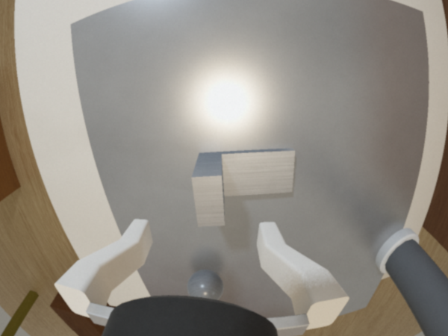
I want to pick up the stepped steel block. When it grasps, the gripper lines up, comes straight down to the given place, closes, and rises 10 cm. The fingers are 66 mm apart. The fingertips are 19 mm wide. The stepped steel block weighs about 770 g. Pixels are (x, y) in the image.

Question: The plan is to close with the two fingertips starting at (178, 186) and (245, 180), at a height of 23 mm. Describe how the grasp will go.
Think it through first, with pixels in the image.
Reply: Way in: clear.
The fingers overlap it by 38 mm from their tips.
Width at the pads: 23 mm
Once gripped, the pads press on it head-on.
Weight: about 770 g
Center of mass: (227, 181), 16 mm horizontally from the middle of where it's gripped
The pads can hold that.
Answer: It's held firmly, and lifts cleanly.
